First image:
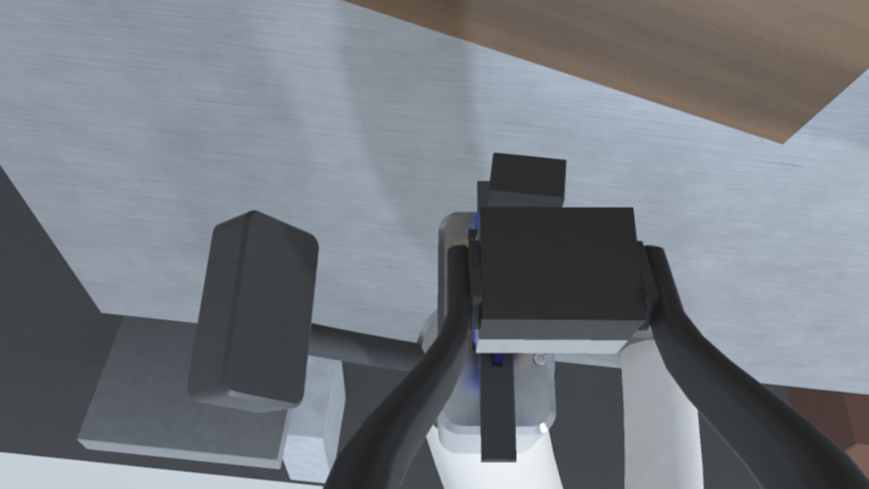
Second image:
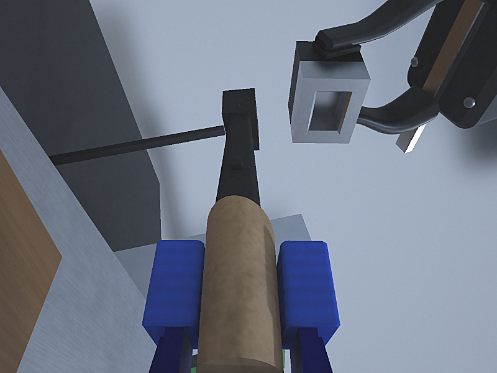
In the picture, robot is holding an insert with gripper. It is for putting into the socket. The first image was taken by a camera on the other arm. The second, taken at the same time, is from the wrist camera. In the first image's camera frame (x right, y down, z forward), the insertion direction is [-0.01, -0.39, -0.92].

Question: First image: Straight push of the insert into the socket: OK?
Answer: Not yet. Roll the insert 7° clockwise, as seen from its back end. Move the insert 11 mm right and 29 mm closer to the camera. Then guide it straight in.
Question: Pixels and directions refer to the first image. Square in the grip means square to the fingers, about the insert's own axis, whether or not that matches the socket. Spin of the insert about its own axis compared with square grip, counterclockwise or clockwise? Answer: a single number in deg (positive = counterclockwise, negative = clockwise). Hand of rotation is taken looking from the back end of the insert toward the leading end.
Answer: 7
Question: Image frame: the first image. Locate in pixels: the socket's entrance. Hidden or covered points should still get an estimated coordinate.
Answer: (543, 302)
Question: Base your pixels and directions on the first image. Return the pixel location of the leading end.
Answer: (528, 174)
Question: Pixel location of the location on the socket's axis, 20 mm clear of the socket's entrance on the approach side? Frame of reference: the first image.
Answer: (532, 327)
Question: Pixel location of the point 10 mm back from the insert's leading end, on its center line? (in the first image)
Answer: (524, 194)
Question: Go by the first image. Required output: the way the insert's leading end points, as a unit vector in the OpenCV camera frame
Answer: [-0.01, -0.40, -0.92]
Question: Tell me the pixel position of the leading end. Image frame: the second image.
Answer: (241, 109)
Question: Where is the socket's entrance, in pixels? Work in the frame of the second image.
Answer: (328, 113)
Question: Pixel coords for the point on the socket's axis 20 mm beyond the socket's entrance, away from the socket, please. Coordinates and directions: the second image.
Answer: (337, 153)
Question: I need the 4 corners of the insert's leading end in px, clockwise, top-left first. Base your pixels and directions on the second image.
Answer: (223, 90), (253, 88), (257, 125), (230, 127)
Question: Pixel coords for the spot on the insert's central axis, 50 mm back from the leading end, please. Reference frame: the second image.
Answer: (241, 229)
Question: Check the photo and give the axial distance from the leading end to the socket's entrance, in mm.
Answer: 0 mm
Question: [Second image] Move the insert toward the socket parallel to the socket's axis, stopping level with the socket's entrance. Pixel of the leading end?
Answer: (241, 108)
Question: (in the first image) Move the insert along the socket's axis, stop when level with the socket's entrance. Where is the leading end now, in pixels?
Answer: (528, 174)
